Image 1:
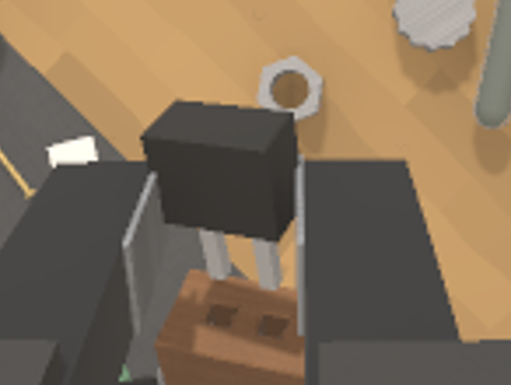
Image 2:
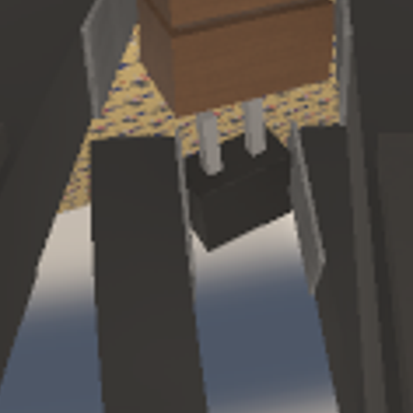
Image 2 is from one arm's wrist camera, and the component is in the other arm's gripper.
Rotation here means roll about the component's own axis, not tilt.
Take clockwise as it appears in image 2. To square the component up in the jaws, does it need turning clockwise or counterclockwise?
clockwise
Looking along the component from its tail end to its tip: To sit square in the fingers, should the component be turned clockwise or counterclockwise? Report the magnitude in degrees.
counterclockwise, 21.9°
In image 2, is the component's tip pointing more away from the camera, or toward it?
toward
